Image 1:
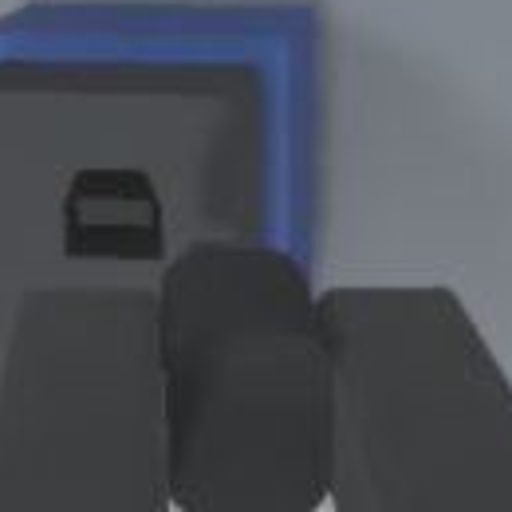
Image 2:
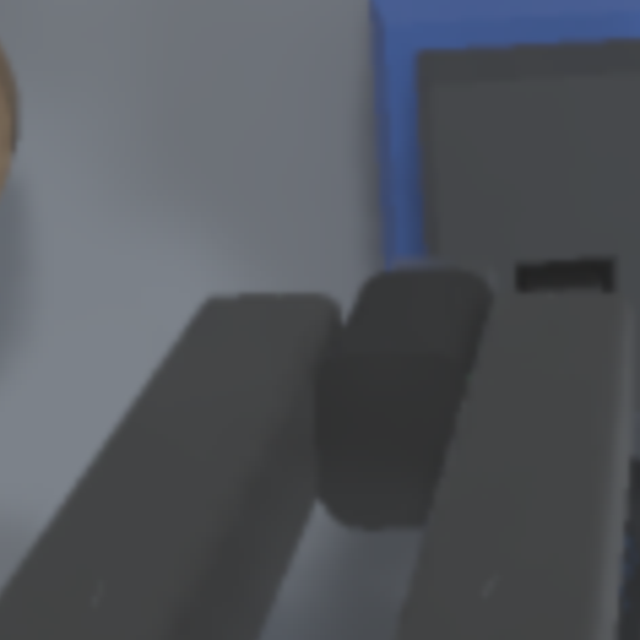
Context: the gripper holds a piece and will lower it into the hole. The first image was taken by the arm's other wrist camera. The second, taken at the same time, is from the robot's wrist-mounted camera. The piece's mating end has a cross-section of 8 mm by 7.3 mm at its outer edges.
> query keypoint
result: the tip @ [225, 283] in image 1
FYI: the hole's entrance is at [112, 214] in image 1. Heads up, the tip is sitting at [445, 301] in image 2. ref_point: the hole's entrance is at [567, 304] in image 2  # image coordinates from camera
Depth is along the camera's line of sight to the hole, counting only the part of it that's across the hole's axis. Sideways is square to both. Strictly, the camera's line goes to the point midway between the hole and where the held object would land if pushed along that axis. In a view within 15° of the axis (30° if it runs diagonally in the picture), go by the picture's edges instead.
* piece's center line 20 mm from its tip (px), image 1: [239, 365]
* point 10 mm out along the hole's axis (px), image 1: [85, 246]
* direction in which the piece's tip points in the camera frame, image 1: [-0.07, -0.32, 0.94]
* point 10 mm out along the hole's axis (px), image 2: [585, 338]
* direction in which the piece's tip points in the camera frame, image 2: [-0.04, -0.24, 0.97]
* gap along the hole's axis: 7.5 mm
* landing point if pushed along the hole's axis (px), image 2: [436, 275]
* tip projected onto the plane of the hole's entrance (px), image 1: [239, 257]

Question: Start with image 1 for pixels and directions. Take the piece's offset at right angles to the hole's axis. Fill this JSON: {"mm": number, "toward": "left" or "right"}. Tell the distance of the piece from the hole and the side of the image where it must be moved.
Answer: {"mm": 10.8, "toward": "left"}

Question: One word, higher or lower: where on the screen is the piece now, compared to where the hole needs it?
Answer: lower

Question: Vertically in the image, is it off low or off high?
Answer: Low

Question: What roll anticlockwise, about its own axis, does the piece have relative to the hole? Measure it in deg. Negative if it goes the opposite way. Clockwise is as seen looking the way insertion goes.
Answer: -1

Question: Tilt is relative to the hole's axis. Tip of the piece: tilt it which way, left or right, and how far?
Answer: 12° to the right

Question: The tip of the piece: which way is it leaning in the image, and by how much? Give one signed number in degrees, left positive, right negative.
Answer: 12°
